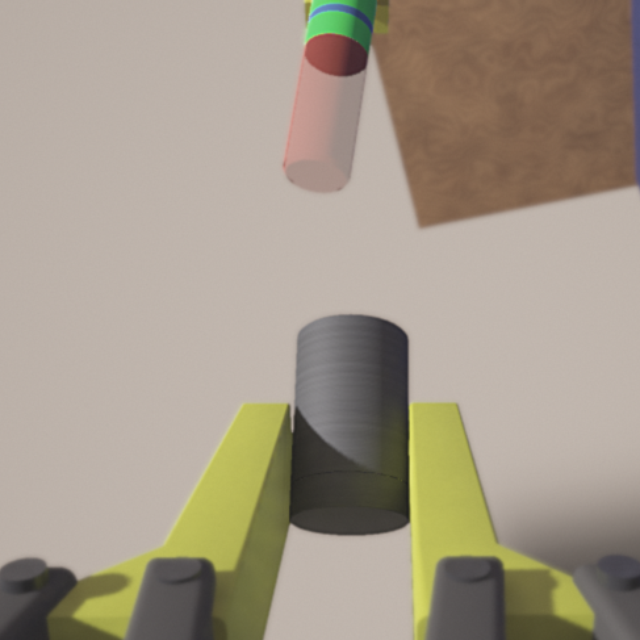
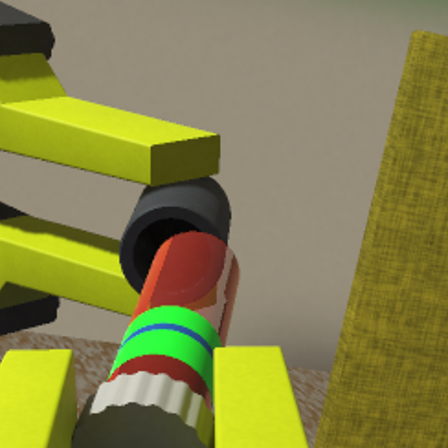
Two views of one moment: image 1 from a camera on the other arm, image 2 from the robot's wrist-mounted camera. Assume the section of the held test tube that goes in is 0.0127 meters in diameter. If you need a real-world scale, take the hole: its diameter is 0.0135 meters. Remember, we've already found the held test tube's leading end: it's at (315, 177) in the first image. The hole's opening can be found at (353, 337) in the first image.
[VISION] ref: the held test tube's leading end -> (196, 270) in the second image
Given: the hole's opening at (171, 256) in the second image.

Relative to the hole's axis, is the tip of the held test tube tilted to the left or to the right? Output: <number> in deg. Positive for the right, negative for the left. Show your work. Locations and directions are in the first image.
Tip at (315, 177)
30 mm back along its center line: (338, 44)
If it were straight, that would be at (320, 48)
The difference has a component of 17.3 px to the right
At about 5.14 px/mm, that's 17.3 / 5.14 = 3.4 mm
Its back end leans asin(3.4 / 30) = 7° that way, so its tip points to the left
So: -7
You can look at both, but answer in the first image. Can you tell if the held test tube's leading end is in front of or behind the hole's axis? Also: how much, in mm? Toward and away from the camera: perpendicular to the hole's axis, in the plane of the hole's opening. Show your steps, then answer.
The first image: tip at (315, 177), hole at (353, 337)
The second image: tip at (196, 270), hole at (171, 256)
Let g be the gap along the axis, d the offset away from the first image's camera, and s the offset to the right in the first image
s ≈ -7.2 mm
In the first image it looks 29.5 mm out along the axis: 0.9 g - 0.43 d - 0.01 s = 29.5
In the second image it looks 4.0 mm across the axis (right is positive): 0.94 d + 0.34 s = 4.0
Solving: g = 36.0 mm, d = 6.9 mm
So: behind, 6.9 mm
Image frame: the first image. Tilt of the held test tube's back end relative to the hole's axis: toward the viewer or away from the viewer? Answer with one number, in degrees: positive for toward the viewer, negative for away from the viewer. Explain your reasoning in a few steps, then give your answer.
Tip at (315, 177)
30 mm back along its center line: (338, 44)
If it were straight, that would be at (320, 48)
The difference has a component of 6.6 px toward the viewer
At about 3.63 px/mm, that's 6.6 / 3.63 = 1.8 mm
Its back end leans asin(1.8 / 30) = 3° that way, so its tip points away from the viewer
So: 3
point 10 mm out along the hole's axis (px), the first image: (354, 284)
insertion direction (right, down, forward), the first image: [0.01, 0.92, -0.38]
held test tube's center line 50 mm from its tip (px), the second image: (146, 441)
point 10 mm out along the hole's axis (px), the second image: (167, 271)
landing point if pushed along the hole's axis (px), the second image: (208, 213)
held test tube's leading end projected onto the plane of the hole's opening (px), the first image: (309, 353)
